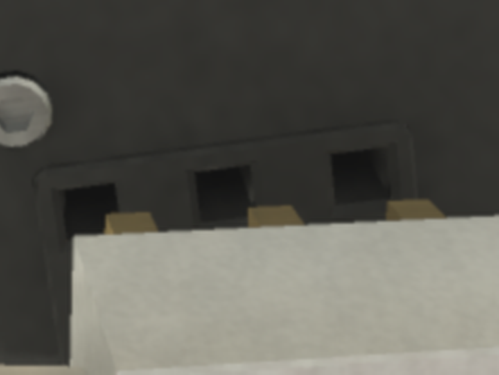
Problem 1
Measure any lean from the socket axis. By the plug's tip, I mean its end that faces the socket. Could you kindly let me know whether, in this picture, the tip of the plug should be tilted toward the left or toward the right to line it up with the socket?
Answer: The tip should be tilted toward the right.
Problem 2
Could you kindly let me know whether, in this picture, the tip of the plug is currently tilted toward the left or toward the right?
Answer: The tip is tilted toward the left.
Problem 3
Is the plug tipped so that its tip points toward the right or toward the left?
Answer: Its tip points toward the left.
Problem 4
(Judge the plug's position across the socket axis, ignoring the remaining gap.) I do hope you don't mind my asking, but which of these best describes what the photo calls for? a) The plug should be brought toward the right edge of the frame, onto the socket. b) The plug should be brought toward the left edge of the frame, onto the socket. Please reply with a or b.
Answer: b
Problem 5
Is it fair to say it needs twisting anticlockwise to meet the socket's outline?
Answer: Yes
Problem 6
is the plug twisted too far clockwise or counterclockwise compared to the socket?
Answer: clockwise
